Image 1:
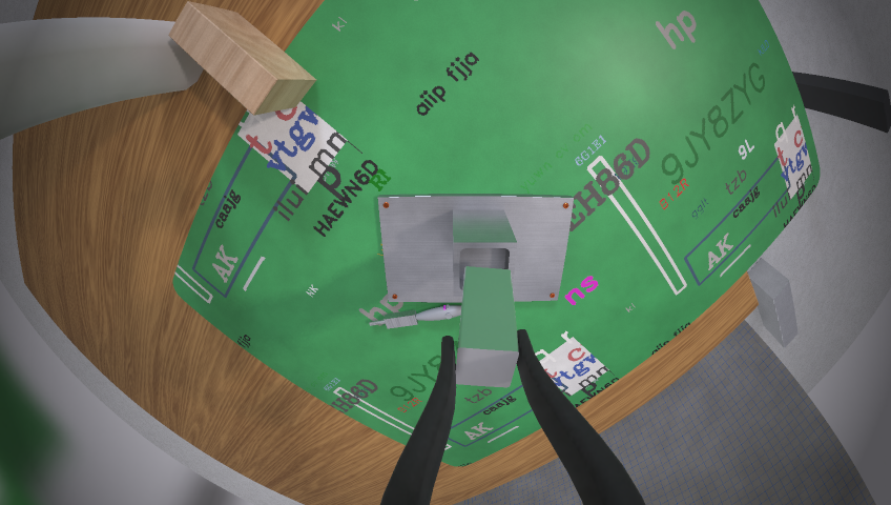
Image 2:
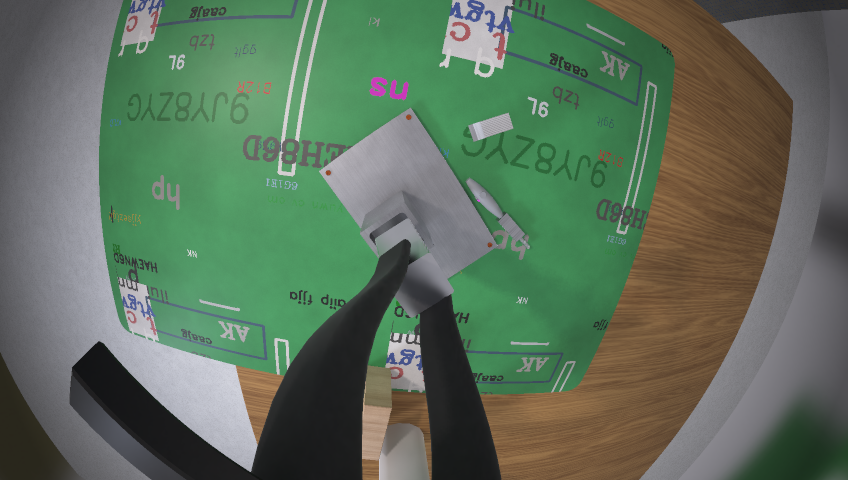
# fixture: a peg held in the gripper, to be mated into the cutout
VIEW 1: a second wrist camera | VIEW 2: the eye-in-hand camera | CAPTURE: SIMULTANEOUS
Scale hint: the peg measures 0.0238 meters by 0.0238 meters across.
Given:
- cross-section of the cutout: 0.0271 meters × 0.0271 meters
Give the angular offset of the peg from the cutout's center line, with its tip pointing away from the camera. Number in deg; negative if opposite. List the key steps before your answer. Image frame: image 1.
Tip at [485, 286]
50 mm back along its center line: [485, 358]
If it were straight, that would be at [495, 352]
The difference has a component of 5.2 px further from the camera
At about 1.7 px/mm, that's 5.2 / 1.7 = 3.1 mm
Its tail end leans asin(3.1 / 50) = 4° that way, so its tip points nearer to the camera
=> -4
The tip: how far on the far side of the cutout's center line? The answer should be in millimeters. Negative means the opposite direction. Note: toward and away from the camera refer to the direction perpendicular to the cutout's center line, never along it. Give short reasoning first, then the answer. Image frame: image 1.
Image 1: tip at [485, 286], cutout at [484, 270]
Image 2: tip at [401, 244], cutout at [397, 239]
Let g be the gap along the axis, d the offset away from image 1's camera, and s the offset to the right in image 1
s ≈ -0.6 mm
In image 1 it looks 8.6 mm out along the axis: 0.51 g + 0.86 d = 8.6
In image 2 it looks 2.8 mm out along the axis: 0.31 g - 0.62 d - 0.72 s = 2.8
Solving: g = 12.6 mm, d = 2.5 mm
=> 2.5
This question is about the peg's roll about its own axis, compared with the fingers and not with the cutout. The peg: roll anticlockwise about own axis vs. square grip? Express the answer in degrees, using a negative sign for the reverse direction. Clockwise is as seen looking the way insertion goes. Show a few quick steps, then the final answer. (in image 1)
Across its tip, its midline runs from [463, 284] to [507, 288]
Square in the fingers, that would run from [463, 287] to [508, 285]
So it's rolled about 7° clockwise
=> -7
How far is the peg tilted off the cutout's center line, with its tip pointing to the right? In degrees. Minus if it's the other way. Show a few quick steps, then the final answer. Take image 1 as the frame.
Tip at [485, 286]
50 mm back along its center line: [485, 358]
If it were straight, that would be at [495, 352]
The difference has a component of 10.9 px to the left
At about 2.43 px/mm, that's 10.9 / 2.43 = 4.5 mm
Its tail end leans asin(4.5 / 50) = 5° that way, so its tip points to the right
=> 5
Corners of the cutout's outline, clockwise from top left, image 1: [460, 248], [509, 248], [506, 290], [459, 290]
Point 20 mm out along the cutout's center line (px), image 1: [487, 290]
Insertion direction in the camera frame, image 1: [0.02, -0.45, 0.89]
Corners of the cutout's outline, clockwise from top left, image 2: [367, 234], [403, 210], [426, 244], [392, 267]
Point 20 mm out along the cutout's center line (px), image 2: [398, 250]
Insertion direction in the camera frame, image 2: [-0.10, -0.31, 0.95]
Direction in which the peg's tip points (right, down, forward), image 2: [-0.21, -0.32, 0.92]
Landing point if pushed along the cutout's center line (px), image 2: [400, 237]
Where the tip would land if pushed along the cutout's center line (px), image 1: [483, 274]
